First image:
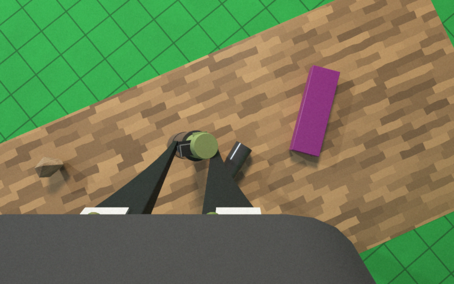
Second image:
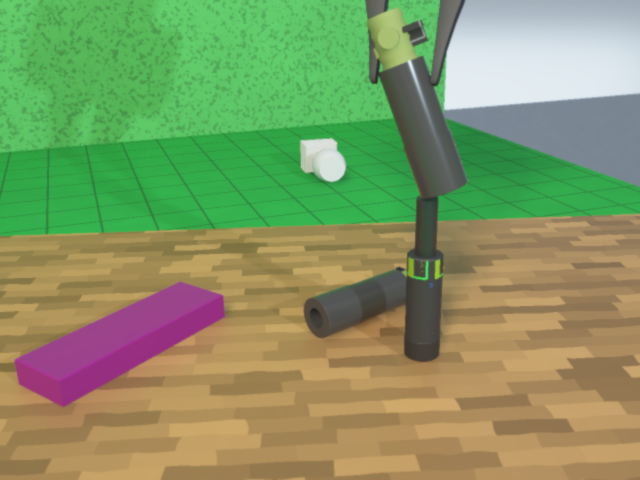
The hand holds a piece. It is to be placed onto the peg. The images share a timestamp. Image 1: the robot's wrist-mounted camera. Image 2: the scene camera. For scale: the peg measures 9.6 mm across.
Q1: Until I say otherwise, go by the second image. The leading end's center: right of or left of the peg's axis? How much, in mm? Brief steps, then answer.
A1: Leading end at (444, 189), peg at (427, 198)
Gap along the axis ≈ 4.4 mm
Pushed straight on, it lands at (443, 199)
Its miss has a component of 16.5 px right
Scale that way ≈ 2.36 px/mm
Offset = 16.5 / 2.36 = 7.0 mm
Answer: right, 7.0 mm
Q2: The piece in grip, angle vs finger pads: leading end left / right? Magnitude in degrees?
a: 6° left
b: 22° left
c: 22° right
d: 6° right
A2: c
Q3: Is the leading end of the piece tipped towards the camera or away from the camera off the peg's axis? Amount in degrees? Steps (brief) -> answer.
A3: If it were straight, the piece would be seen about 74° from end-on
It's seen about 79° from end-on
Its tail end leans 79 - 74 = 5° away from the camera, so its leading end points towards the camera
Answer: towards, 5°
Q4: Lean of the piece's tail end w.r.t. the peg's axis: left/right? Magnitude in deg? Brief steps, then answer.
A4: Leading end at (444, 189)
50 mm back along its center line: (404, 76)
If it were straight, that would be at (450, 69)
The difference has a component of 45.1 px left
At about 2.49 px/mm, that's 45.1 / 2.49 = 18.1 mm
Its tail end leans asin(18.1 / 50) = 21° that way, so its leading end points right
Answer: left, 21°
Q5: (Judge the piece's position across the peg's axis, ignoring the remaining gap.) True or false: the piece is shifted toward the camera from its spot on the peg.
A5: True
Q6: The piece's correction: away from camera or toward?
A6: Away from the camera.
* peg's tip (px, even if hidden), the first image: (188, 145)
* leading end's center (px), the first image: (179, 145)
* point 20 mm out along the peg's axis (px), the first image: (184, 145)
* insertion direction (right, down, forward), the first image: [0.00, 0.04, 1.00]
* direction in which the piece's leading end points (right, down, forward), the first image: [-0.37, 0.02, 0.93]
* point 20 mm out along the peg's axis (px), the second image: (429, 152)
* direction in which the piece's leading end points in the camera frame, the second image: [0.36, 0.91, 0.19]
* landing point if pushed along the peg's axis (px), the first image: (180, 145)
